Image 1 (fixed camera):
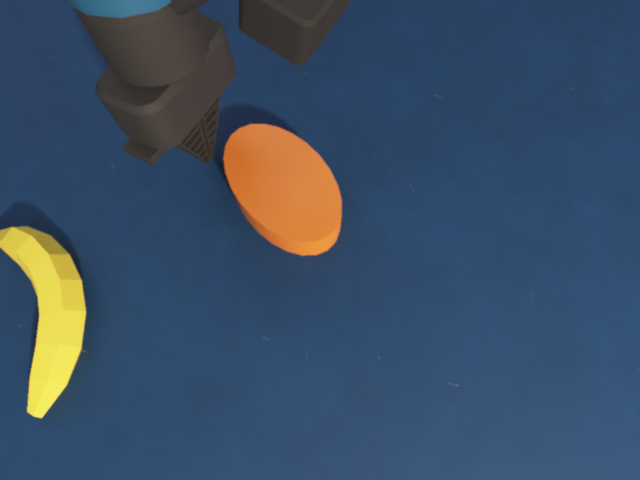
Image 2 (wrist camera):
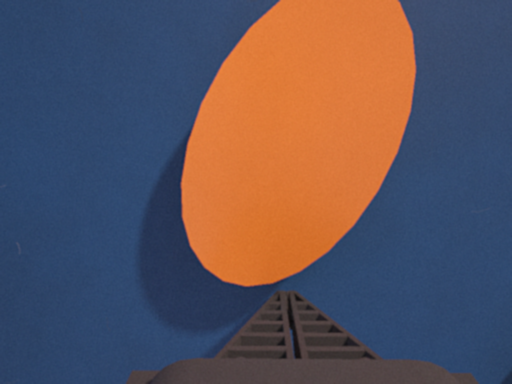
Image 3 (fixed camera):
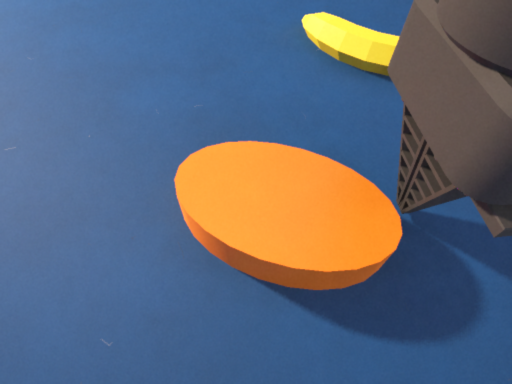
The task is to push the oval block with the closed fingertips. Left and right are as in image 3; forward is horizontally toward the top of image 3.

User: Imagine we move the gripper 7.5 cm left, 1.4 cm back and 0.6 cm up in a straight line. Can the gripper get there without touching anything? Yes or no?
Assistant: No
